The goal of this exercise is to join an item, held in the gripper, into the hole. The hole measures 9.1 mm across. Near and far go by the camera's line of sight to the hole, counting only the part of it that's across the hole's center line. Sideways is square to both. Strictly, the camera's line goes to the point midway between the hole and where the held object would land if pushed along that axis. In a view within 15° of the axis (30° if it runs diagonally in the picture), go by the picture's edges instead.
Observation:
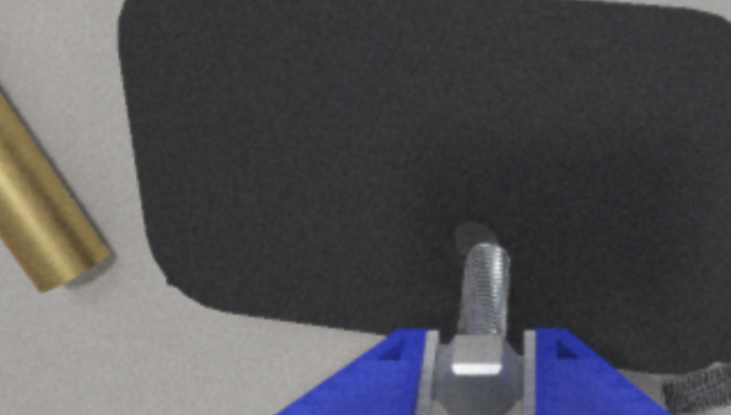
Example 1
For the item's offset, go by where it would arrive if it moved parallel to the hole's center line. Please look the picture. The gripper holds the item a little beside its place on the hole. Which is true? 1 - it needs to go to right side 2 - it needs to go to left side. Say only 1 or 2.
2
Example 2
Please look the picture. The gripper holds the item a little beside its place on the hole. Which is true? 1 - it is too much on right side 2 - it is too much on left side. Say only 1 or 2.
1
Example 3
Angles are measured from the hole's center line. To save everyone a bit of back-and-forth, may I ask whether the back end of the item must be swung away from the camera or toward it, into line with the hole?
Toward
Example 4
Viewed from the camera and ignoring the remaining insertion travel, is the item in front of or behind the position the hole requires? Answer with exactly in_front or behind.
in_front
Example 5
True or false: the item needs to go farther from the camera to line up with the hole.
True
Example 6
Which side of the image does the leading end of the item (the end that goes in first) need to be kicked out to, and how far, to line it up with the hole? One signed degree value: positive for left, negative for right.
-15.2°
